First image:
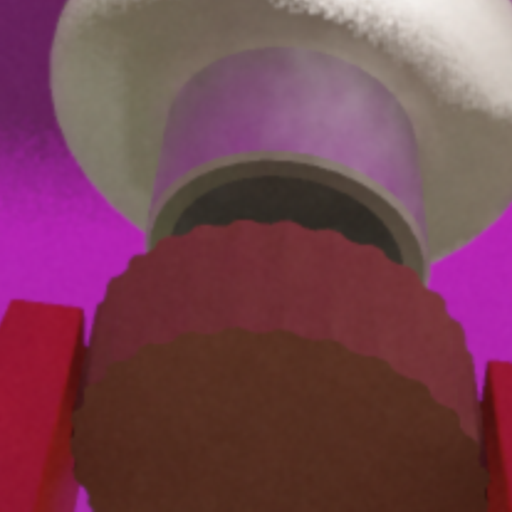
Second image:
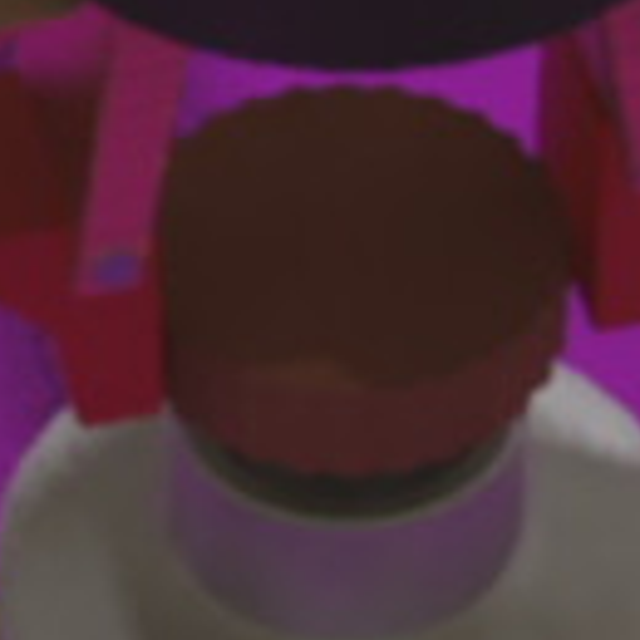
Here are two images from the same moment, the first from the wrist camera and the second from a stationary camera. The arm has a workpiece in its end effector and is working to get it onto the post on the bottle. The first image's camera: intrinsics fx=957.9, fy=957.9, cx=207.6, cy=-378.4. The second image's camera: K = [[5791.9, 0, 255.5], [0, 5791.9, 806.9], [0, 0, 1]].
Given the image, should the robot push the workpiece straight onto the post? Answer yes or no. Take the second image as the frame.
Yes. It's lined up and straight, so guide it straight on.
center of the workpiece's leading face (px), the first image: x=278, y=361
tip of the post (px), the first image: x=284, y=265
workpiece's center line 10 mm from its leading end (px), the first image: x=274, y=465
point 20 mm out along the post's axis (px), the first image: x=277, y=451
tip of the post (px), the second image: x=347, y=394
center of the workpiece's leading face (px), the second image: x=347, y=316
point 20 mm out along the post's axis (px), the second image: x=349, y=246
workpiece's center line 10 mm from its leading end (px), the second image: x=348, y=241
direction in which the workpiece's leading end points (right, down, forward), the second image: [0.01, 0.64, 0.76]
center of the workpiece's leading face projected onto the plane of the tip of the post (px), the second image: x=346, y=396
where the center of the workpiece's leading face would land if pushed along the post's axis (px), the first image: x=282, y=266
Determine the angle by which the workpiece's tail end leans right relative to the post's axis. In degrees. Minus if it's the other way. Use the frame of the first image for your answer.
0
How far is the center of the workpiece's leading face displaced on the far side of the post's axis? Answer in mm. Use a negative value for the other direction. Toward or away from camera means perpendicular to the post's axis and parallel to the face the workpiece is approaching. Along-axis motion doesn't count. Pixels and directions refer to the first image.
0.3
